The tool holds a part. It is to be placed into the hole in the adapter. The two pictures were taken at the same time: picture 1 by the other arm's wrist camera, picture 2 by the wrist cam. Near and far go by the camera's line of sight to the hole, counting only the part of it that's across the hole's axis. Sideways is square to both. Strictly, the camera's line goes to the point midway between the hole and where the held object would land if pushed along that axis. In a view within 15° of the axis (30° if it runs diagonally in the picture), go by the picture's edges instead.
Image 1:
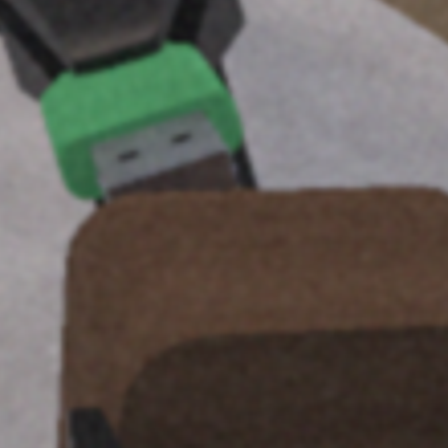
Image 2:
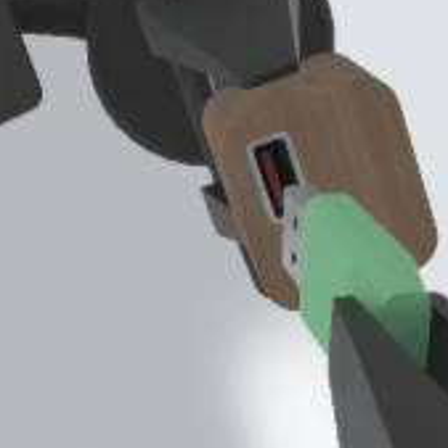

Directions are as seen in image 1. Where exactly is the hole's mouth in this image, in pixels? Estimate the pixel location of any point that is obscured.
(197, 280)

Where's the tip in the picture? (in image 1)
(172, 188)

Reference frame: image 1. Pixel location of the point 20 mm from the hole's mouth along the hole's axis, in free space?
(145, 180)

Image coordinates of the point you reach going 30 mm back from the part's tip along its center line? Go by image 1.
(124, 96)

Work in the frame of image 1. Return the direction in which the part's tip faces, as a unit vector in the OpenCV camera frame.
[0.06, 0.26, -0.96]

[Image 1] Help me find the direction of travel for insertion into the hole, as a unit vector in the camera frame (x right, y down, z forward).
[0.11, 0.34, -0.93]

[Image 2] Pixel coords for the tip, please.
(297, 224)

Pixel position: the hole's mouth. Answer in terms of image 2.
(279, 178)

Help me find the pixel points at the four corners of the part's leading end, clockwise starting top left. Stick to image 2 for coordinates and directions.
(284, 185), (314, 184), (311, 261), (281, 263)

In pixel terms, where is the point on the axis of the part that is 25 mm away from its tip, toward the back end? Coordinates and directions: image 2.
(363, 304)

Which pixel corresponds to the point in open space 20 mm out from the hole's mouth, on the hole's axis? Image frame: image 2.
(308, 223)

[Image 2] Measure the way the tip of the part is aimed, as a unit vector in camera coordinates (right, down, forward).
[-0.17, -0.27, 0.95]

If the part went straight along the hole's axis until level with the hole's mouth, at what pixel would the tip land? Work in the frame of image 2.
(276, 189)

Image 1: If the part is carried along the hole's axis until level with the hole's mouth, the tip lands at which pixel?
(216, 268)

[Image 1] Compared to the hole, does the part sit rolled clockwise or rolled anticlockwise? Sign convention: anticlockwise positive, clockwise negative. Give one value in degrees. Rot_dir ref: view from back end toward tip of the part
-19.1

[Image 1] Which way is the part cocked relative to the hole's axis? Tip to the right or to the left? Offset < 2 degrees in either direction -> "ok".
ok

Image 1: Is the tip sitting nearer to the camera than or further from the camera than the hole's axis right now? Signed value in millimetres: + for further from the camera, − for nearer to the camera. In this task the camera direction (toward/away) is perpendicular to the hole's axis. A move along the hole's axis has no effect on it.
-0.2

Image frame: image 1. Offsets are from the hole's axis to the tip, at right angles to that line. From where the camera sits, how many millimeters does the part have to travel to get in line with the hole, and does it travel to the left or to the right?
1.8 mm, to the left

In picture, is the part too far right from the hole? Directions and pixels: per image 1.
Yes

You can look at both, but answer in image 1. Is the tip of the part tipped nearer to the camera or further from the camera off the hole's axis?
Nearer

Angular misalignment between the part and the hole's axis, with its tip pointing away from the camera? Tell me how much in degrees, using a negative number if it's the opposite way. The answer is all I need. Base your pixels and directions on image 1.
-5.6

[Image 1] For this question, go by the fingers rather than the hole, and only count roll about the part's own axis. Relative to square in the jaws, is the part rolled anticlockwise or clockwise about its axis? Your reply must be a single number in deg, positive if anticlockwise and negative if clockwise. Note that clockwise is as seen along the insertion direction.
-0.2
